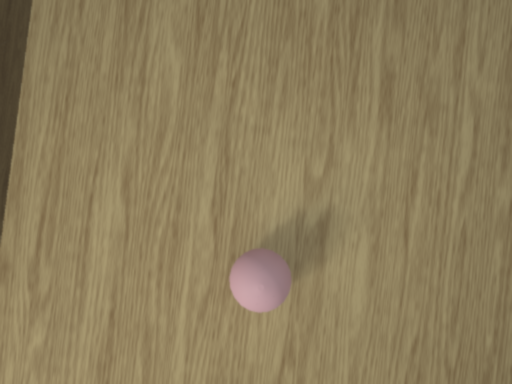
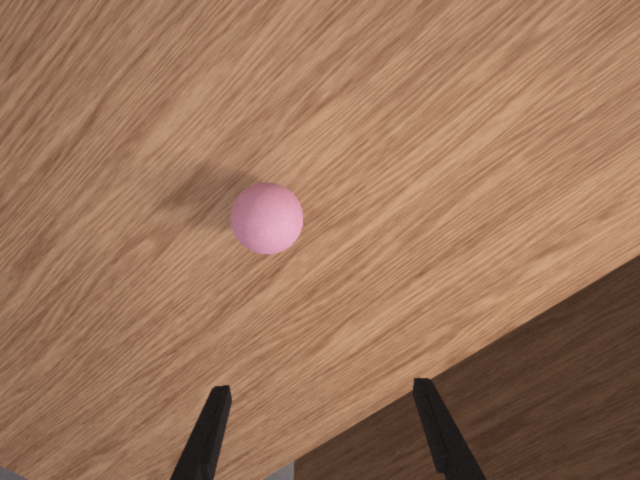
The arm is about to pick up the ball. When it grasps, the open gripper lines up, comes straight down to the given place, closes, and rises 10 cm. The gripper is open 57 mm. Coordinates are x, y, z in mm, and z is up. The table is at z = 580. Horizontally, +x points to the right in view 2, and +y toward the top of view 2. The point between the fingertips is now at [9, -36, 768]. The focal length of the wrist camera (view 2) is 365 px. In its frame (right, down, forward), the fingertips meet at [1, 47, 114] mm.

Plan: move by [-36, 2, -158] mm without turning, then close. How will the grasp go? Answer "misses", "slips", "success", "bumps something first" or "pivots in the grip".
success

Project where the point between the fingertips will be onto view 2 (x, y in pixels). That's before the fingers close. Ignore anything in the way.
[264, 209]

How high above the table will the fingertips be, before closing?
31 mm

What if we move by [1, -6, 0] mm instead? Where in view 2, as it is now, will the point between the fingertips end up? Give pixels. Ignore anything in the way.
[324, 402]

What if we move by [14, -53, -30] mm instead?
[350, 421]
